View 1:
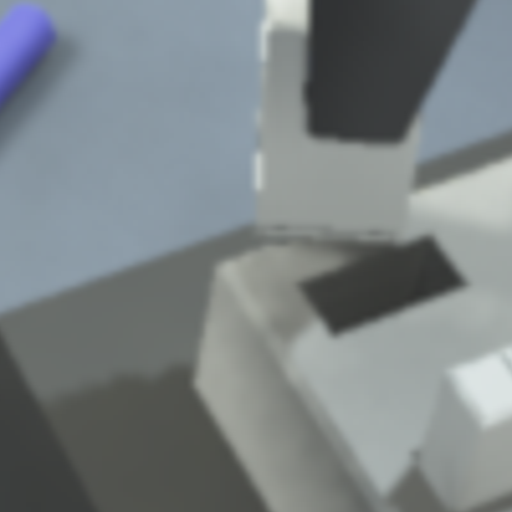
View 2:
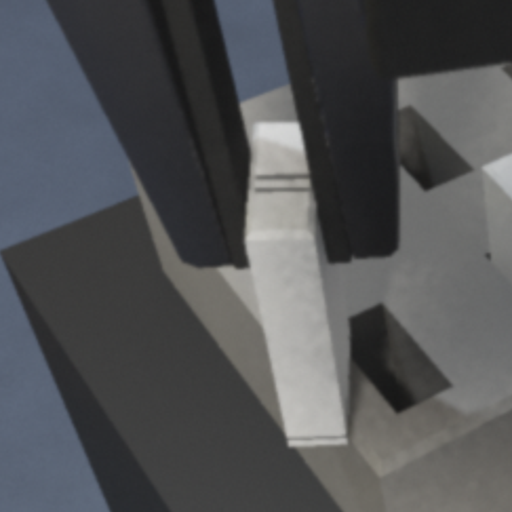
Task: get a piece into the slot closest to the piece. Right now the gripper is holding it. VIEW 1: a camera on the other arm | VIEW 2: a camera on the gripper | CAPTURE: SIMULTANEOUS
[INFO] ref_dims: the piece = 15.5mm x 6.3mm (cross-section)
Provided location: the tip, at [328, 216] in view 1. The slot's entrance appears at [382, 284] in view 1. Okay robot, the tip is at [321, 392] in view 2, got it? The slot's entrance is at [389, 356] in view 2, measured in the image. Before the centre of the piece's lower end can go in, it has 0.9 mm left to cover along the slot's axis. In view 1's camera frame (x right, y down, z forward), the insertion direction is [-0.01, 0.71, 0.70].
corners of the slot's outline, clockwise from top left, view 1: [295, 282], [430, 232], [470, 286], [332, 338]
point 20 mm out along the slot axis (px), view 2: [366, 231]
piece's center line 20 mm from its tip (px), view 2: [301, 278]

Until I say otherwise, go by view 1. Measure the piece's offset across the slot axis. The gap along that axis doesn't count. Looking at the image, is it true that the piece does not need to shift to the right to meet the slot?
No

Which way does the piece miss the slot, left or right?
left
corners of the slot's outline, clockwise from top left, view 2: [326, 327], [382, 302], [453, 386], [396, 414]

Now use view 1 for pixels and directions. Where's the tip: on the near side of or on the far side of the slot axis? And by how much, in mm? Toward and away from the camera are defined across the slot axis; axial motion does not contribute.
6 mm to the far side

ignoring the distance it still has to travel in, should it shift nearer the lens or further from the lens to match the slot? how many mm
nearer the lens, 6 mm
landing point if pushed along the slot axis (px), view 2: [322, 397]
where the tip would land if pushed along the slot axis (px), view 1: [327, 221]

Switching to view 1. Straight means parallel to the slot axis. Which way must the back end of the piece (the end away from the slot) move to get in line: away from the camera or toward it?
Away from the camera

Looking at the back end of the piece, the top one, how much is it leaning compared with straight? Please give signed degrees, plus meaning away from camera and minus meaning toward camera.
-4°

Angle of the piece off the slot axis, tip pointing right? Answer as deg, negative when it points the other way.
4
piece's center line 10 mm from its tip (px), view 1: [333, 161]

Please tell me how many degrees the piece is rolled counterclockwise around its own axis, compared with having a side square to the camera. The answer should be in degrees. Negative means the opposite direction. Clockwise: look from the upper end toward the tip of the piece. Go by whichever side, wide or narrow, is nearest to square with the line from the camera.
5
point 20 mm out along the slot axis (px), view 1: [415, 164]

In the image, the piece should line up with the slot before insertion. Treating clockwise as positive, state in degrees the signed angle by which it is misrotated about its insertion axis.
+30°

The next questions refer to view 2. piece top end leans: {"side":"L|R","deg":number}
{"side":"R","deg":2}

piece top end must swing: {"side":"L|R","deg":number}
{"side":"L","deg":2}
